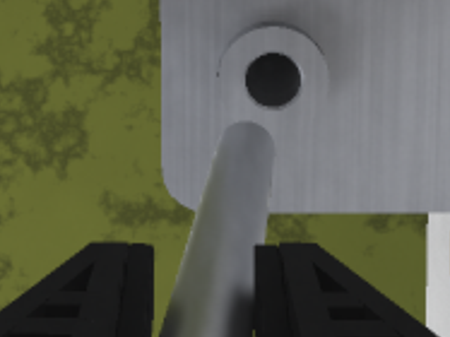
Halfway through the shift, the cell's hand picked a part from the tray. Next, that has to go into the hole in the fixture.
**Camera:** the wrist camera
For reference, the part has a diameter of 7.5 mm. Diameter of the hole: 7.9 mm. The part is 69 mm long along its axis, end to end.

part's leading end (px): (245,150)
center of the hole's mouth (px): (273,80)
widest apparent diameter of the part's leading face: 59 px
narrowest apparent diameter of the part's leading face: 57 px
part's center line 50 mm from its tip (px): (213,304)
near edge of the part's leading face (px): (241,121)
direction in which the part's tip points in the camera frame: [0.13, -0.09, 0.99]
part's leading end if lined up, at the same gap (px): (281,116)
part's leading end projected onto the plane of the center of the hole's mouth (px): (241,110)
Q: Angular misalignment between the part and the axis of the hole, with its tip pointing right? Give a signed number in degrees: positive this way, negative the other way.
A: 4.6
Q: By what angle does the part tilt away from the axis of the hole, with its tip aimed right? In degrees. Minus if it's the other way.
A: 4.6
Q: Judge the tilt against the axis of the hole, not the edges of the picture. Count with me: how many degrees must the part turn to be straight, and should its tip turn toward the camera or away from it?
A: 4.3 degrees, toward the camera.
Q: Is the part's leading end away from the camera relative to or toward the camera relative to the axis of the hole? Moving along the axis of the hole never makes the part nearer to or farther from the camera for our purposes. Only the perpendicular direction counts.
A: away
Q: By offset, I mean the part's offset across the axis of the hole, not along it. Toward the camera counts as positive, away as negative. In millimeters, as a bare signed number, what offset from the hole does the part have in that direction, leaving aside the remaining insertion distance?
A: -3.6
